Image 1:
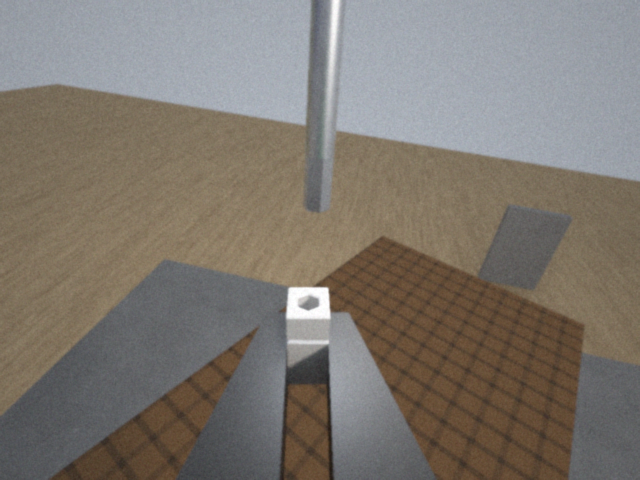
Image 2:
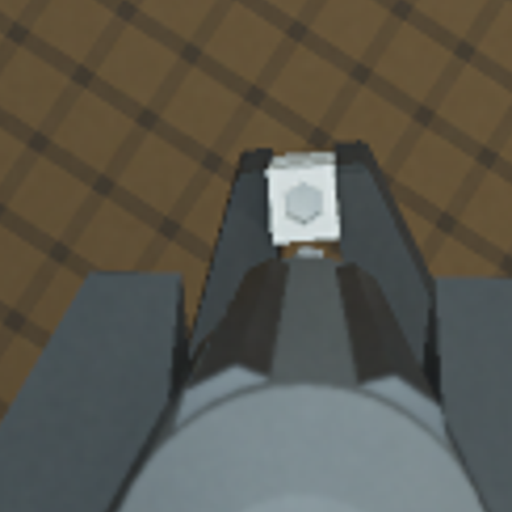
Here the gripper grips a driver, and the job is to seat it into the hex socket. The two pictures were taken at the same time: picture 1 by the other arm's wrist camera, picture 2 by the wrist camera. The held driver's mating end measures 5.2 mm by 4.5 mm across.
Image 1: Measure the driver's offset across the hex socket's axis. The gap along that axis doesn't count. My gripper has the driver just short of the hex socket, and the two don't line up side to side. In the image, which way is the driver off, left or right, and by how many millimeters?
Right, 1 mm

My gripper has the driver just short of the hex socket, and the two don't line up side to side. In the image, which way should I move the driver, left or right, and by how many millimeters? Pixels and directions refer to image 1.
Left, 1 mm

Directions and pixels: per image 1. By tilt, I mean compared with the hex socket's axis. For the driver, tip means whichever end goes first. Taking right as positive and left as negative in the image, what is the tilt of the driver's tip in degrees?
-2°

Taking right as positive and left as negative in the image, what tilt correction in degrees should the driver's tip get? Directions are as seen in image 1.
2°

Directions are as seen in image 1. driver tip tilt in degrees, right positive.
-2

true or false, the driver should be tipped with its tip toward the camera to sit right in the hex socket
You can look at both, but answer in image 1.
false

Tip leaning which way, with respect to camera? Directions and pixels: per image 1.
Toward the camera.

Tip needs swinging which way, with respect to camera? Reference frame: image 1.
Away from the camera.

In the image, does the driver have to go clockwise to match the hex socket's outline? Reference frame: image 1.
Yes.

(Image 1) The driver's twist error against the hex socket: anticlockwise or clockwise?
The twist error is anticlockwise.

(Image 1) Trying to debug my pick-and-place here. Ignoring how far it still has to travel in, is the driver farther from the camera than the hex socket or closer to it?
Closer

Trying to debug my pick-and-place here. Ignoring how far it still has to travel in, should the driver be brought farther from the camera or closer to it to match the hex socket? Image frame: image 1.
Farther
